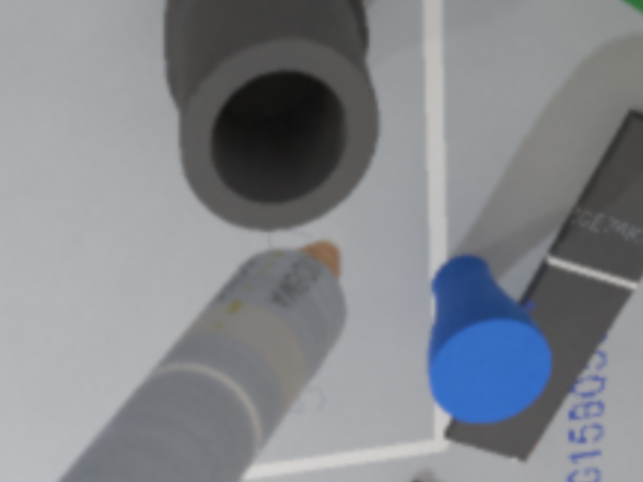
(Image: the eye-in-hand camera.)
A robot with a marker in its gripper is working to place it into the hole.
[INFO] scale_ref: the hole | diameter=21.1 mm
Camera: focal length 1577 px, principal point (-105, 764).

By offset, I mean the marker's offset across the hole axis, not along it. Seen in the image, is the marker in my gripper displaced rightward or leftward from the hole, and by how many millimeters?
Rightward, 5.6 mm
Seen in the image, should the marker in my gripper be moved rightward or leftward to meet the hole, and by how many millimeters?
Leftward, 5.6 mm
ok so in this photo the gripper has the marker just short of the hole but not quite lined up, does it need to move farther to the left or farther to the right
farther to the left
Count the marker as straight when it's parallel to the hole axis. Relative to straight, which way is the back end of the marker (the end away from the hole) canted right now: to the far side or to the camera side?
Camera side
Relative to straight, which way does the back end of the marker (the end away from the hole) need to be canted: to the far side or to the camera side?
Far side
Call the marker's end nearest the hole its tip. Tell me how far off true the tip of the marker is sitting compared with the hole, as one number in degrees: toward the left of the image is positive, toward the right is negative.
-20°
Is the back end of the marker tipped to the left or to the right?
left
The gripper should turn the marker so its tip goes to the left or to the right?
So the tip goes to the left.
